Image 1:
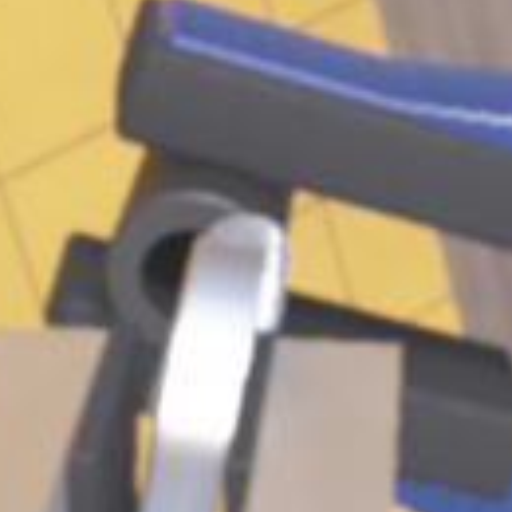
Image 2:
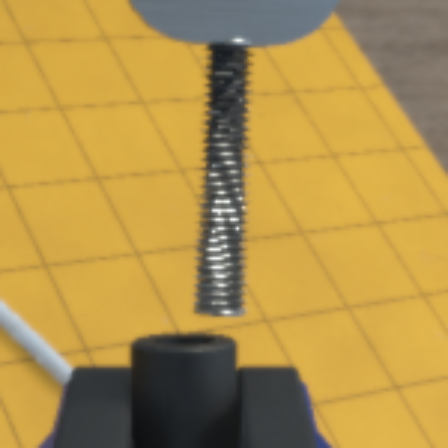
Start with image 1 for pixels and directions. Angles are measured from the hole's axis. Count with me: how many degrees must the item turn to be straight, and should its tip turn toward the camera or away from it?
3 degrees, toward the camera.

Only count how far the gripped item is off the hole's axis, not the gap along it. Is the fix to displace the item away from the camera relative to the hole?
Yes

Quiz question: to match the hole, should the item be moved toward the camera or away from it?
Away from it

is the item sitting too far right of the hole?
yes
